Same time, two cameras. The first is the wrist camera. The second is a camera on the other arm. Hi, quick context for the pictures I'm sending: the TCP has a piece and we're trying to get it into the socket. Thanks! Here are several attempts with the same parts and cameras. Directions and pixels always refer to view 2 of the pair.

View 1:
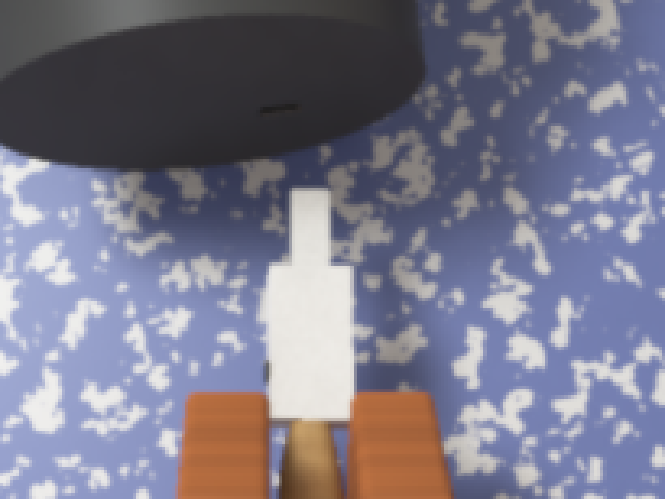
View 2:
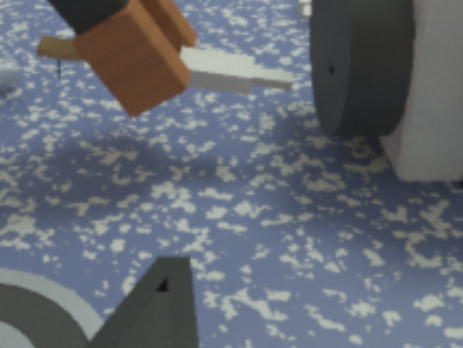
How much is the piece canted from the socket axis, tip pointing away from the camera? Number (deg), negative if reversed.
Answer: -3.0
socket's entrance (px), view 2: (331, 70)
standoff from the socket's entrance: 9 mm

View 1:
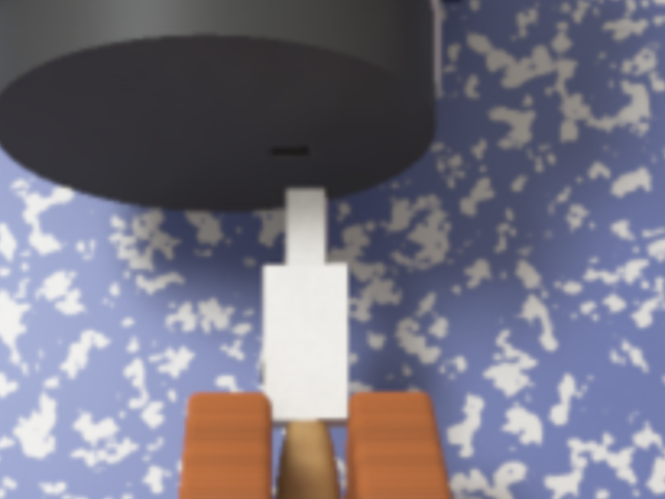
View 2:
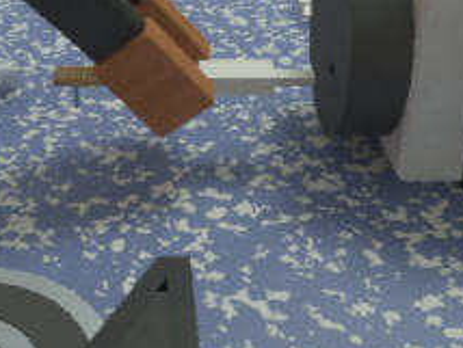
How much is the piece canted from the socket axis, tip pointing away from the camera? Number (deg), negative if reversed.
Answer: 0.0
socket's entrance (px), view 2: (331, 70)
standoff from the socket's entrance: 5 mm

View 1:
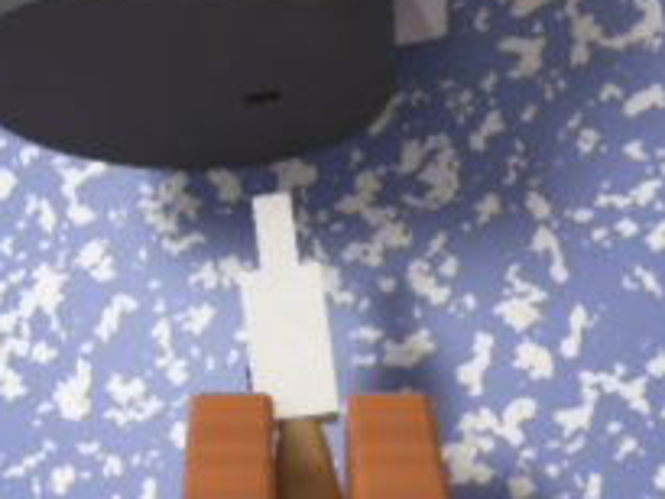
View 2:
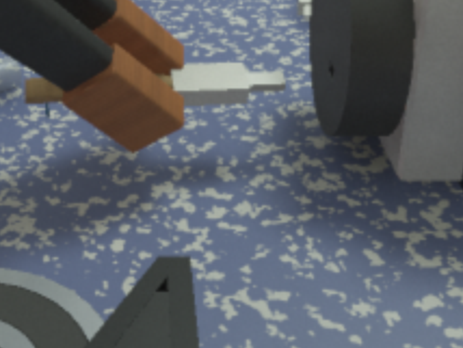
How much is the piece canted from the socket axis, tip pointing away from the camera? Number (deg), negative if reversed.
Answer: +7.0
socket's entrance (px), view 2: (331, 70)
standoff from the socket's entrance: 11 mm

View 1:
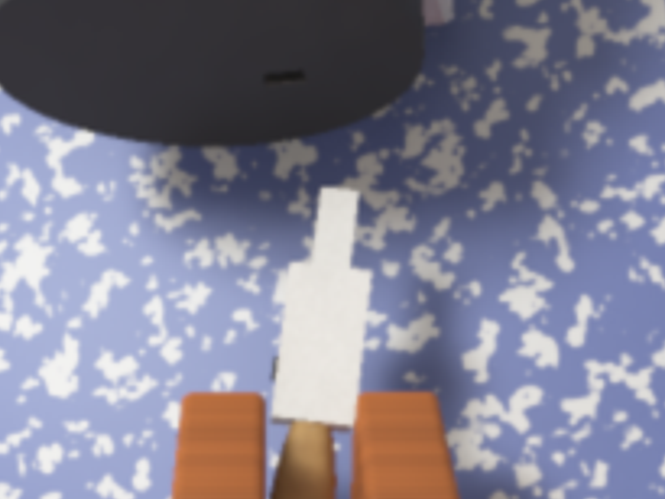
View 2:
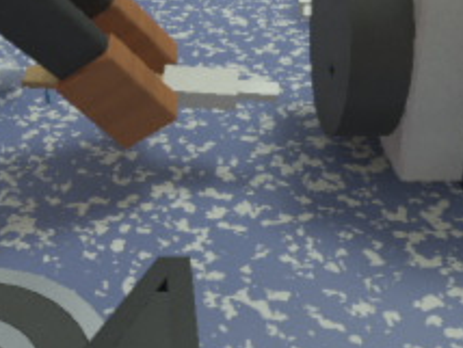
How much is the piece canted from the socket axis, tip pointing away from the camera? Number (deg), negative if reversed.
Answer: -6.4
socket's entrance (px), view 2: (331, 70)
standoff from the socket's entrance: 13 mm

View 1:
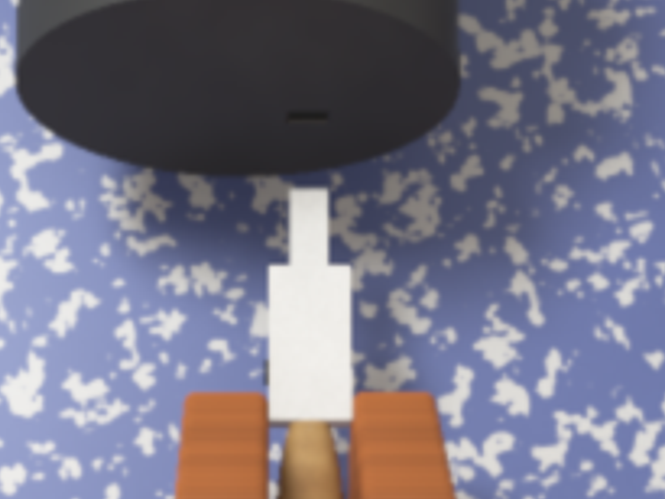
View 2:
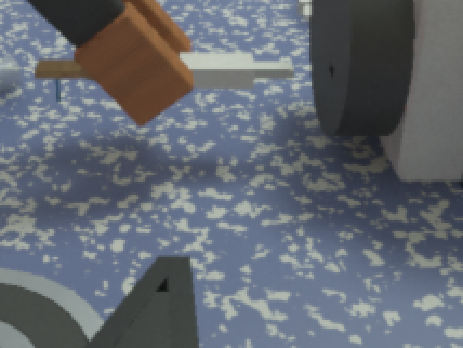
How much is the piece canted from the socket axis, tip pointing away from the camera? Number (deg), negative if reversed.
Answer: 0.0
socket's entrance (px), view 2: (331, 70)
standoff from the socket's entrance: 9 mm
